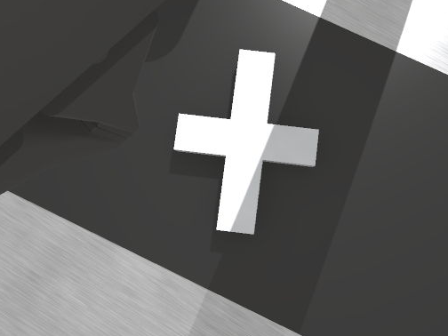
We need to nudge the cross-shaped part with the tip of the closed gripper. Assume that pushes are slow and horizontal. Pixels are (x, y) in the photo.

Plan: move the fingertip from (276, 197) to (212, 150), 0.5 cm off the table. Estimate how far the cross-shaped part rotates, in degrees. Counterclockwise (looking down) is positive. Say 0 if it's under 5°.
-38
